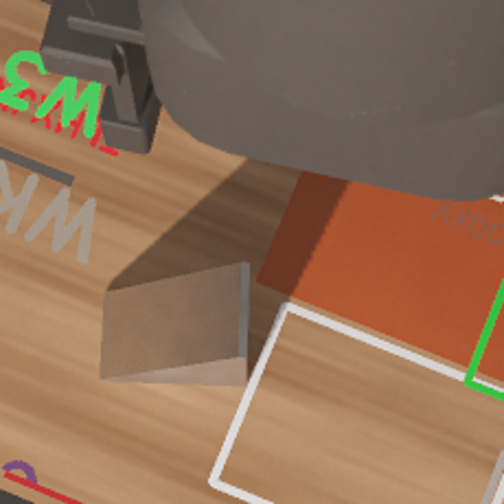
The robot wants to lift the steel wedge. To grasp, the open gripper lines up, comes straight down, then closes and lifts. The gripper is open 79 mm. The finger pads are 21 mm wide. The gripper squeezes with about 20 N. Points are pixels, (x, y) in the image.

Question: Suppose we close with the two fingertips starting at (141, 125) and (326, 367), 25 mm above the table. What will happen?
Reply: It slips out as the fingers close.
